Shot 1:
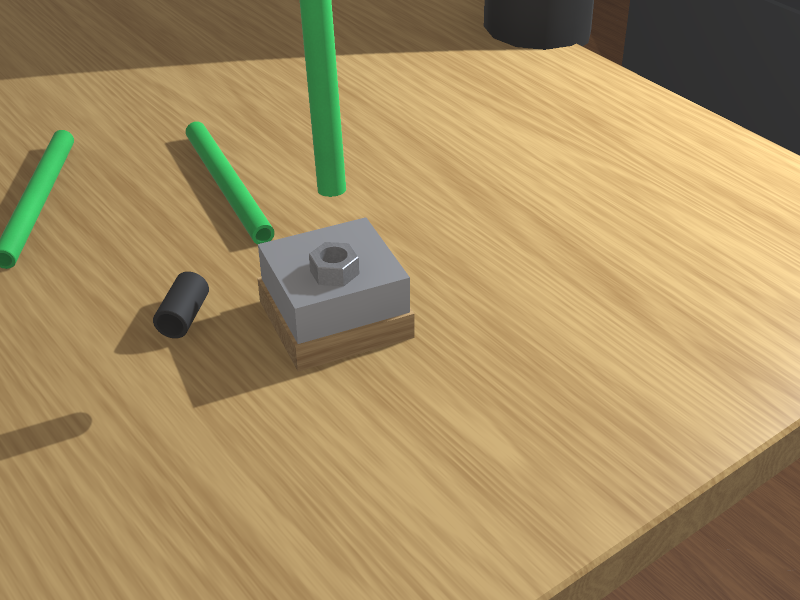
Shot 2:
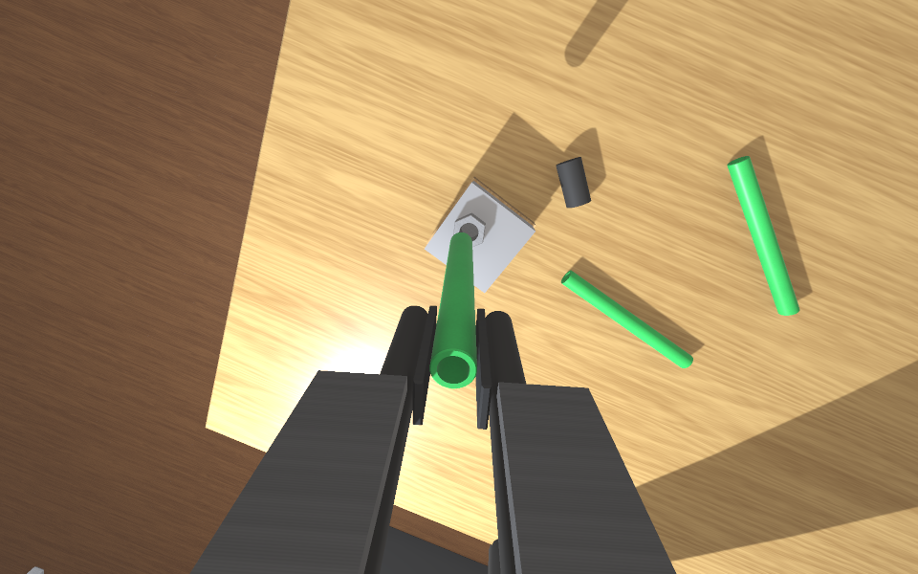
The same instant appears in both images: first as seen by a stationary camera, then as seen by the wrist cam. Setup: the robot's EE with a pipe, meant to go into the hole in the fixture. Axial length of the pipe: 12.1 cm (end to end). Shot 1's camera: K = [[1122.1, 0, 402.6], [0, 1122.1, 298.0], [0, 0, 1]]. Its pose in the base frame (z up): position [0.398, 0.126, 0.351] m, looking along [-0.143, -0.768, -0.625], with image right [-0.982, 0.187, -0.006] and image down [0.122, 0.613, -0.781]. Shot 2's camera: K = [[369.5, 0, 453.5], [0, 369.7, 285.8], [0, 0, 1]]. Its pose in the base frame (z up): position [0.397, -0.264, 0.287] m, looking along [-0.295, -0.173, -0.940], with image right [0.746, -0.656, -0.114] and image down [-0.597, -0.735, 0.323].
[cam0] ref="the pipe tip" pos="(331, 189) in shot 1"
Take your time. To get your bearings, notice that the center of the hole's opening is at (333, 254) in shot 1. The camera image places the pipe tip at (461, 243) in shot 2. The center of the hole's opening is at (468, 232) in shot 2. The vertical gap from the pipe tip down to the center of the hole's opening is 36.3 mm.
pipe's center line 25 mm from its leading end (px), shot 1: (327, 137)
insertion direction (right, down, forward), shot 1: [0.01, 0.78, 0.62]
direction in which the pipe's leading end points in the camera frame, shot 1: [0.04, 0.83, 0.55]
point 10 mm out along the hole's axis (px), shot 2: (467, 235)
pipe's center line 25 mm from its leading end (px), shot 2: (460, 256)
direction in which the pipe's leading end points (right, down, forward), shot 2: [0.04, -0.38, 0.92]
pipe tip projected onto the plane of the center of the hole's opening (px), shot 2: (466, 231)
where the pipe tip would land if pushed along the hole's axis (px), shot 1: (335, 256)
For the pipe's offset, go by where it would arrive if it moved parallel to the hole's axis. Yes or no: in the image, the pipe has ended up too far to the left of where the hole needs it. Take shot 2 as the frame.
Yes
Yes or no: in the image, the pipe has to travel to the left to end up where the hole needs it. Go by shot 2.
No
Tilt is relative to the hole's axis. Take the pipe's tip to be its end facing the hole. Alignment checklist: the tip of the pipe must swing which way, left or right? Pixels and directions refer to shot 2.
right
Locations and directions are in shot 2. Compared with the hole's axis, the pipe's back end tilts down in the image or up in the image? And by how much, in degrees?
4° down
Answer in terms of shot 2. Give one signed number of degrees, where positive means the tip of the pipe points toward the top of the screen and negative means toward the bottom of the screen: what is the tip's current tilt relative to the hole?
4
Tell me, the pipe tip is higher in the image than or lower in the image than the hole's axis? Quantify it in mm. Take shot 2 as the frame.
0.8 mm higher
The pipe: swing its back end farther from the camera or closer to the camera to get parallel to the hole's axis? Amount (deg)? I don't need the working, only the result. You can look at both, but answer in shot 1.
5° closer
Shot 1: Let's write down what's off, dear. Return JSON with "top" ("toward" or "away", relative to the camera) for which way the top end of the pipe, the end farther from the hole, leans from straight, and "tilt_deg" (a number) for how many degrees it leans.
{"top": "away", "tilt_deg": 5}
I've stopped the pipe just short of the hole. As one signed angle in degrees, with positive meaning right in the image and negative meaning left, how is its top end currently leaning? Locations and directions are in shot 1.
-2°
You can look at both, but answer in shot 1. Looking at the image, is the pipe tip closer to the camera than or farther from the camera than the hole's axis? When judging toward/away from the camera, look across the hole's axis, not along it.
closer
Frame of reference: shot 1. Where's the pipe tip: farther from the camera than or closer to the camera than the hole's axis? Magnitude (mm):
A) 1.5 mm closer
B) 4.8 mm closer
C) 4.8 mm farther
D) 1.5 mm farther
A
